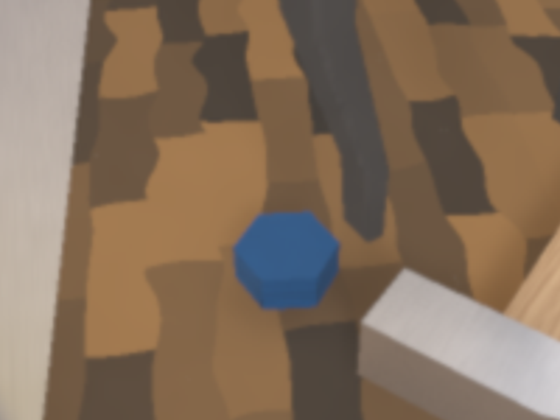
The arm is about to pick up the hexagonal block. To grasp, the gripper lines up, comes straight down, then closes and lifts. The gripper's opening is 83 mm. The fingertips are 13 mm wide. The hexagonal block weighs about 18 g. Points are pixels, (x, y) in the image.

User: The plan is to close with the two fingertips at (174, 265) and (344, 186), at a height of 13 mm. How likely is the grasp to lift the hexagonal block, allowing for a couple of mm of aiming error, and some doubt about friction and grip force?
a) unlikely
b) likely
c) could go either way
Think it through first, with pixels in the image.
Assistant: Way in: clear.
The fingers overlap it by 5 mm from their tips.
They meet a corner or a slope.
That's too steep for friction to hold.
Answer: a
